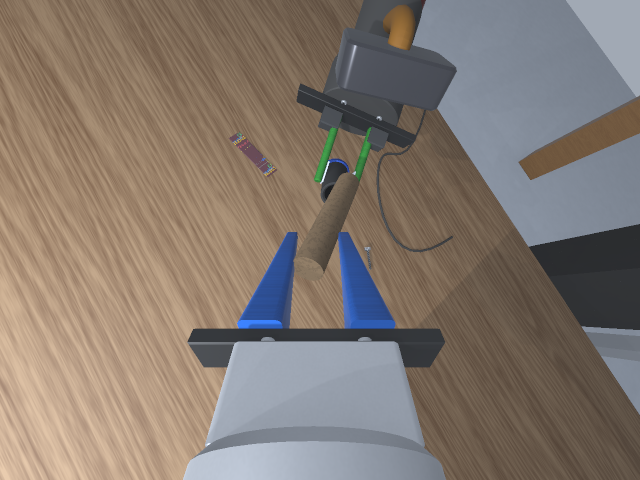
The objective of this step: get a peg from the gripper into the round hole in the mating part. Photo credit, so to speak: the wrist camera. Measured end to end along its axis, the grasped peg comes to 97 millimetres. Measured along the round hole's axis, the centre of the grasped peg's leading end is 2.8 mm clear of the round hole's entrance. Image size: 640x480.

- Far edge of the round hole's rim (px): [335, 204]
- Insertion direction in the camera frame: [0.06, -0.66, 0.75]
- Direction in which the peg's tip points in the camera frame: [0.31, -0.64, 0.71]
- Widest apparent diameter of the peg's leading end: 22 px
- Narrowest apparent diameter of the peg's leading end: 19 px
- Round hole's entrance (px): [334, 195]
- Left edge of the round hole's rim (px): [324, 195]
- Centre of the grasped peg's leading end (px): [348, 182]
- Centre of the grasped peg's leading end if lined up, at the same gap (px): [334, 197]
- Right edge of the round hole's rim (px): [345, 194]
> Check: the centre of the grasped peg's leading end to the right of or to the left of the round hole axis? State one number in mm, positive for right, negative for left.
11.3
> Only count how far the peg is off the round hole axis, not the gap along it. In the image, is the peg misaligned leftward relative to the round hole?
No
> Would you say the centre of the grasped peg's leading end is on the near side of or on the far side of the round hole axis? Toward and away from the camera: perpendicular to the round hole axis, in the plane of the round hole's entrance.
Near side
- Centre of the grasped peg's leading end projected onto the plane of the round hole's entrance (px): [348, 181]
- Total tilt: 14 degrees
